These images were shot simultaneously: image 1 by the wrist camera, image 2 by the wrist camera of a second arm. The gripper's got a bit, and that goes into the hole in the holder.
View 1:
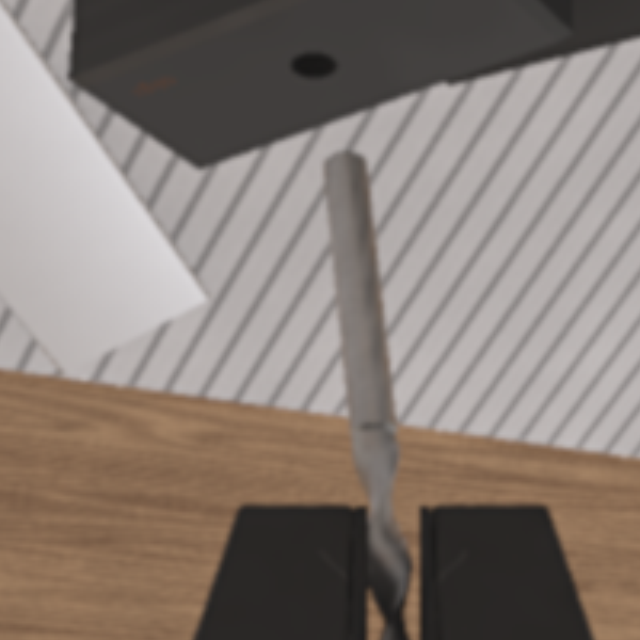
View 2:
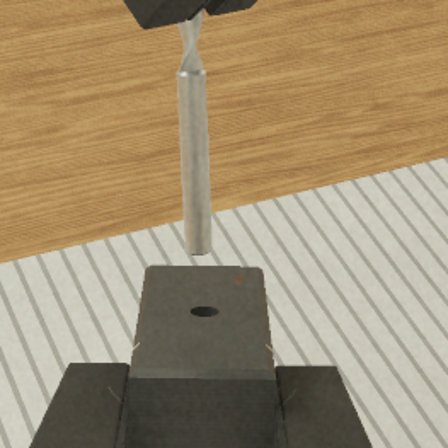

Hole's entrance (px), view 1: (313, 65)
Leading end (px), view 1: (344, 160)
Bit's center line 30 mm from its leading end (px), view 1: (383, 518)
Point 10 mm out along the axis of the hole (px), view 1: (311, 173)
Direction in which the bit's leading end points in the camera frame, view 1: [-0.08, -0.88, 0.47]
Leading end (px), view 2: (198, 251)
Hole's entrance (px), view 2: (204, 311)
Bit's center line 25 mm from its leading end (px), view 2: (190, 57)
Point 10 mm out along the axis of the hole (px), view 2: (205, 239)
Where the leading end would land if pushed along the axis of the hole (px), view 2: (198, 318)
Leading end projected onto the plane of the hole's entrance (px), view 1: (345, 60)
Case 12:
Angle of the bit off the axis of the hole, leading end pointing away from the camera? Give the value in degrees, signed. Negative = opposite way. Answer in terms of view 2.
5
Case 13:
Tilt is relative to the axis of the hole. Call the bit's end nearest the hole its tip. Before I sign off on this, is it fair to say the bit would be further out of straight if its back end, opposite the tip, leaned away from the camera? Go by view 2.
No
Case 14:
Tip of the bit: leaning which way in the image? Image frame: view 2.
Right
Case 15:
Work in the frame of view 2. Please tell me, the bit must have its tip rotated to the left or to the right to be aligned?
To the left.
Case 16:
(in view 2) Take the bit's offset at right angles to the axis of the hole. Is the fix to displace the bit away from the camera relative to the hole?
Yes
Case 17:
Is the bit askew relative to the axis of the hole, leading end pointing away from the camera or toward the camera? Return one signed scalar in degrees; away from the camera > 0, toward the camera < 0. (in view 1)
1
